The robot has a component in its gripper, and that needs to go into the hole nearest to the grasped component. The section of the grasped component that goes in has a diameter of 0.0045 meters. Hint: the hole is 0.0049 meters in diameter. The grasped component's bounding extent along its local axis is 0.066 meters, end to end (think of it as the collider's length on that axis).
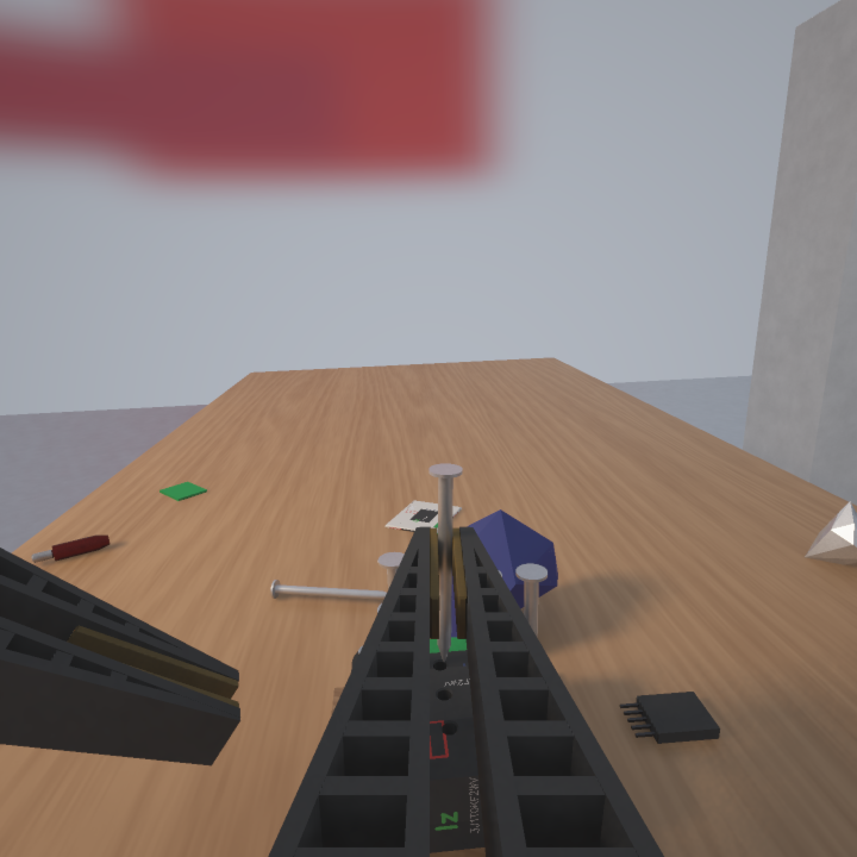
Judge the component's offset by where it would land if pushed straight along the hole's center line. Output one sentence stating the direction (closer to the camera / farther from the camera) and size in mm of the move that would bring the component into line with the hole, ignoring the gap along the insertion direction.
Move it 1 mm farther from the camera.
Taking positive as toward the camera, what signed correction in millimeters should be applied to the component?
-1 mm
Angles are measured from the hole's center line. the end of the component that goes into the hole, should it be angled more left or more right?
right
